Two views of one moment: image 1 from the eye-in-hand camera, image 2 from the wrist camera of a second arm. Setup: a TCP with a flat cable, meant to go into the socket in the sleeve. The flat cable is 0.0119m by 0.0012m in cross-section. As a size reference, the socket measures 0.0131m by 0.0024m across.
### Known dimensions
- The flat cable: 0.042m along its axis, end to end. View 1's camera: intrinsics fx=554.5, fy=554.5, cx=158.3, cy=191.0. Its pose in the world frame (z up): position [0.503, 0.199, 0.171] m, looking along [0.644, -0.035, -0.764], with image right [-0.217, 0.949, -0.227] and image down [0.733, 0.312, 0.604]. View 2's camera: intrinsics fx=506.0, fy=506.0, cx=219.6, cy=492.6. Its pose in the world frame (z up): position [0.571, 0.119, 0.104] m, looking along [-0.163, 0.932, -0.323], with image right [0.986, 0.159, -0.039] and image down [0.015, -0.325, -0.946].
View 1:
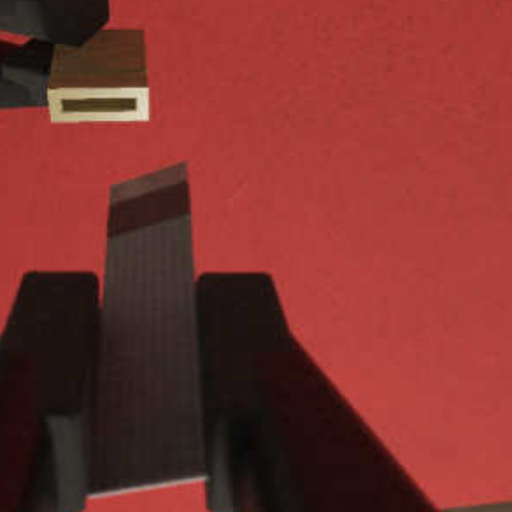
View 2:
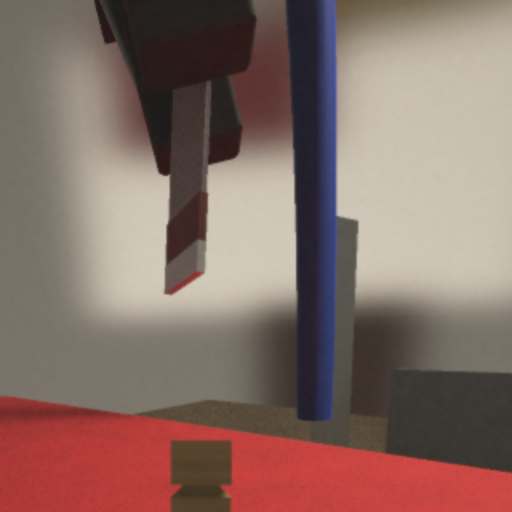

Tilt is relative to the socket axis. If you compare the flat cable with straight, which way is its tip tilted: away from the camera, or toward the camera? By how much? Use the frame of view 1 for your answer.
Toward the camera, 2 degrees

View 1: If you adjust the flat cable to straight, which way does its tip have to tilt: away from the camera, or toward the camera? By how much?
Away from the camera, 2 degrees

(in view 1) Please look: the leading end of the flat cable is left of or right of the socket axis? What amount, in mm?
right, 7.8 mm

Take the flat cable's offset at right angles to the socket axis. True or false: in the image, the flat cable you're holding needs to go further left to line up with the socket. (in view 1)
True

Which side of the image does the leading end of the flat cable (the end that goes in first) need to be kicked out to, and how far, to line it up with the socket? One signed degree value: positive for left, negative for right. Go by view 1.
3°

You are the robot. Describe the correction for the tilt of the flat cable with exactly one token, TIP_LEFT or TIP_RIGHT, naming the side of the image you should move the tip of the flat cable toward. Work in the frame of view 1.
TIP_LEFT

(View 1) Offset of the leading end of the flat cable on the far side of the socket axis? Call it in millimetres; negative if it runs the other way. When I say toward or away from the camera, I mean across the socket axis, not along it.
-2.9

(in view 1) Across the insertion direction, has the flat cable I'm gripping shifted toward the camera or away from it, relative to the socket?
It has shifted toward the camera.

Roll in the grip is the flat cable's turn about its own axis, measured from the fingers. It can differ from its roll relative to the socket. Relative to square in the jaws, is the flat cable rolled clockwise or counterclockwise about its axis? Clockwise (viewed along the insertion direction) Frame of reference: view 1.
counterclockwise

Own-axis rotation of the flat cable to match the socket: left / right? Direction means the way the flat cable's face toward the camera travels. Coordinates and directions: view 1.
right

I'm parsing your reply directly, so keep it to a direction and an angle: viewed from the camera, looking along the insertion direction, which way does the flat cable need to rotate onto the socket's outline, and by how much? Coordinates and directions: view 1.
clockwise 25°
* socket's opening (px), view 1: (99, 105)
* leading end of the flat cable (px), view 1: (148, 176)
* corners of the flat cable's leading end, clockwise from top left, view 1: (110, 185), (185, 160), (188, 166), (113, 191)
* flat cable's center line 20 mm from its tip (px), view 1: (147, 290)
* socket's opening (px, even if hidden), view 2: (201, 444)
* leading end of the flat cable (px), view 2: (183, 284)
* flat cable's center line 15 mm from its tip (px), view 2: (187, 172)
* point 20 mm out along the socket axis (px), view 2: (202, 285)
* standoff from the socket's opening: 22.9 mm
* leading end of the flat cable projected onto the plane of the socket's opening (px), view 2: (182, 447)
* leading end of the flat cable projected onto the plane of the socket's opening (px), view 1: (143, 91)
